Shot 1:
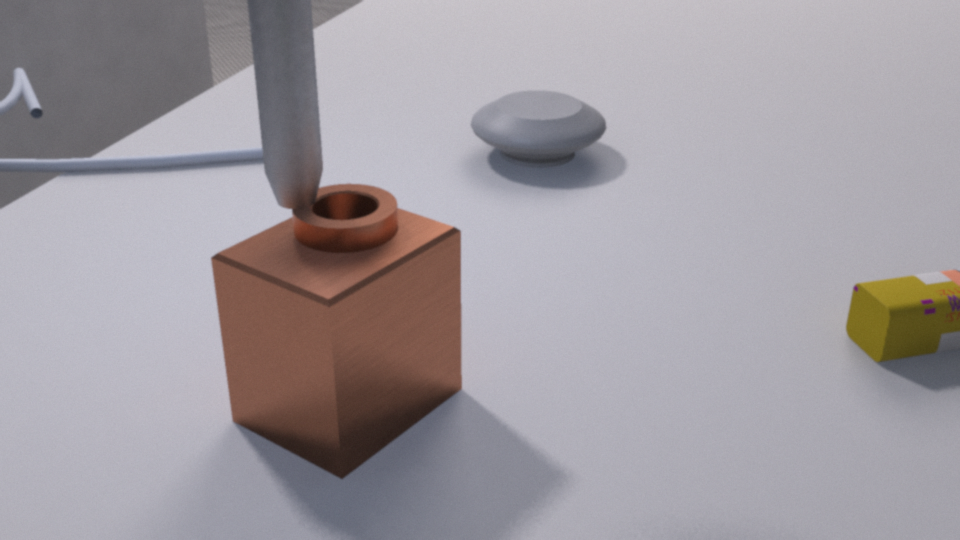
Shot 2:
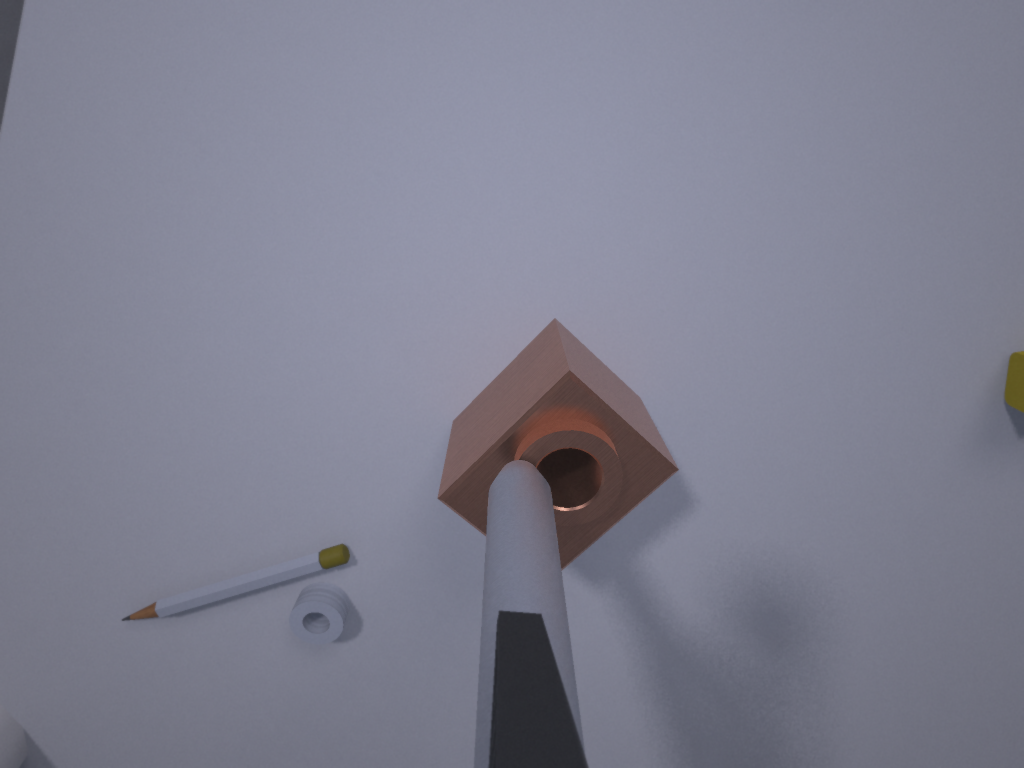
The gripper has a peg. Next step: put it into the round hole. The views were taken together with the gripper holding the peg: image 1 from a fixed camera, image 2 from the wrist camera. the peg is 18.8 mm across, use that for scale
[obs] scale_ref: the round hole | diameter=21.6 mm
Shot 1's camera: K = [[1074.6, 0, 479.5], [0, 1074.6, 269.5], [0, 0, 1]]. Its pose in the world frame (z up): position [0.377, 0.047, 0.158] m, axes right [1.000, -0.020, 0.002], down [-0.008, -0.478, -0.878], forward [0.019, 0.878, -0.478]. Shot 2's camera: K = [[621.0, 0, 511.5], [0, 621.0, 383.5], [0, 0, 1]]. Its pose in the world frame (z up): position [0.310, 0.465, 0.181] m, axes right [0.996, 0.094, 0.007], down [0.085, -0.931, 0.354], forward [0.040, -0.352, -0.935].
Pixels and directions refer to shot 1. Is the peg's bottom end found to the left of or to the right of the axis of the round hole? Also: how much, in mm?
left, 15.5 mm
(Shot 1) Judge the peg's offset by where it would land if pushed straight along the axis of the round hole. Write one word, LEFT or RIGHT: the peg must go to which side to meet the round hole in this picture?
RIGHT
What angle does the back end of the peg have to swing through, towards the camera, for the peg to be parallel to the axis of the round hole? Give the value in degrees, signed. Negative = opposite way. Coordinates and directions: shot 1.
0.0
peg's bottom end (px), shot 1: [296, 201]
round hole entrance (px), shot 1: [344, 205]
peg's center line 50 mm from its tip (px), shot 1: [283, 53]
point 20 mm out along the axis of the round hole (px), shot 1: [341, 148]
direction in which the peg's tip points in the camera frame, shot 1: [0.00, 0.88, 0.48]
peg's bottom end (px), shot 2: [519, 477]
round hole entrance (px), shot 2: [568, 479]
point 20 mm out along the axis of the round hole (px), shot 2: [574, 514]
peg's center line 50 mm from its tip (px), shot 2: [523, 581]
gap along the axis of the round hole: 1.5 mm
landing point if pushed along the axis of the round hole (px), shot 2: [519, 475]
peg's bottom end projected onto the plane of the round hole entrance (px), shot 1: [297, 205]
